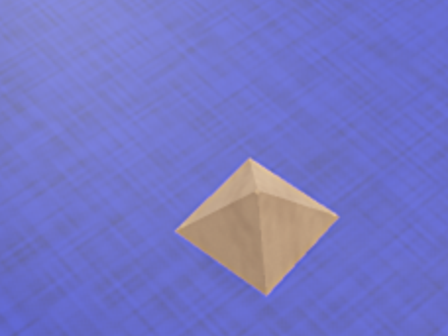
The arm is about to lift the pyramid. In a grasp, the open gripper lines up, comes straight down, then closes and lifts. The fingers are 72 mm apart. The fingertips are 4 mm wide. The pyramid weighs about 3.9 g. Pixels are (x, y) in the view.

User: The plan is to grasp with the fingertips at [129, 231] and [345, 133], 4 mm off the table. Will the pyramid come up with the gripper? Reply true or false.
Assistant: false
